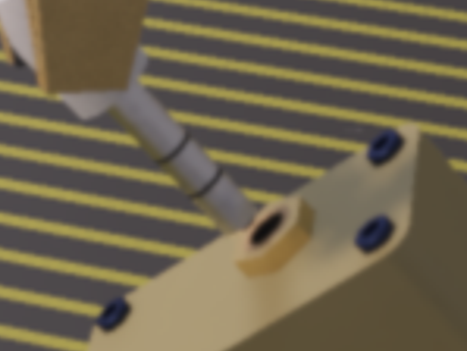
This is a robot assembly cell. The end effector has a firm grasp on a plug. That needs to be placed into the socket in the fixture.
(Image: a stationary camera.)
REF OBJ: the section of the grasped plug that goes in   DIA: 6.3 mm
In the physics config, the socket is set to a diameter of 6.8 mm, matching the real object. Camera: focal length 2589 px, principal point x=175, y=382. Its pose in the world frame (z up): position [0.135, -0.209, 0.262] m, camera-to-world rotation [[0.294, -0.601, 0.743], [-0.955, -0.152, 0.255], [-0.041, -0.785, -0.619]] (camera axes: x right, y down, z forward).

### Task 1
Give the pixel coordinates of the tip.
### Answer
x=244, y=224
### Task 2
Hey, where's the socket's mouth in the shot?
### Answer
x=266, y=228
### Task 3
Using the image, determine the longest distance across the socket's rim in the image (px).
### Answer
45 px
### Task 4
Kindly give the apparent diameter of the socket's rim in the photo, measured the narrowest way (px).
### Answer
18 px
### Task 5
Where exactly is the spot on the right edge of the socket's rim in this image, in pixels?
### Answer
x=282, y=213
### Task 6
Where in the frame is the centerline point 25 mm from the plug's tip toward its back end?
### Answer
x=135, y=108
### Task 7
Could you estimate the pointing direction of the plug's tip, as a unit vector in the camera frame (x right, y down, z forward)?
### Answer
[0.64, 0.65, 0.41]
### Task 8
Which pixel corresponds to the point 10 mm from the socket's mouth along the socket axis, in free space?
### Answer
x=223, y=183
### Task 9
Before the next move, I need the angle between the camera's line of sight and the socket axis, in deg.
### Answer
67°
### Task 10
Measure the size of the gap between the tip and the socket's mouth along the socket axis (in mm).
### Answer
4 mm
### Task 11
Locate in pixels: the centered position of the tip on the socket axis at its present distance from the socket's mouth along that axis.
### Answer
x=251, y=212
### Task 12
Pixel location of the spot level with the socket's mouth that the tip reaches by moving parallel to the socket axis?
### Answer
x=259, y=240
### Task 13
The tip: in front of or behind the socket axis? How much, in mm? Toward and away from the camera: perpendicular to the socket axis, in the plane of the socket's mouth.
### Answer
in front, 1 mm
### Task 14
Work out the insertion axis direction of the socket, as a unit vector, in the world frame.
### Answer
[0.10, -0.61, -0.79]
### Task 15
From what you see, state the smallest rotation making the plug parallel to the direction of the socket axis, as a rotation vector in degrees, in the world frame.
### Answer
[0, 0, 0]
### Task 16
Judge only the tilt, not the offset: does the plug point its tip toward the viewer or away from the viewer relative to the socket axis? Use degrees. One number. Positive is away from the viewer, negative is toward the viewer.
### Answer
0
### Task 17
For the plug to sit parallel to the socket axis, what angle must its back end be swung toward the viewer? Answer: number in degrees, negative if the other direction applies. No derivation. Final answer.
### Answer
0
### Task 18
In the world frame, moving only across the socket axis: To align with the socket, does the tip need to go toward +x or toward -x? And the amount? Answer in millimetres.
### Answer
+x, 2 mm
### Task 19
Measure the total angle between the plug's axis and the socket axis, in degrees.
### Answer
0°
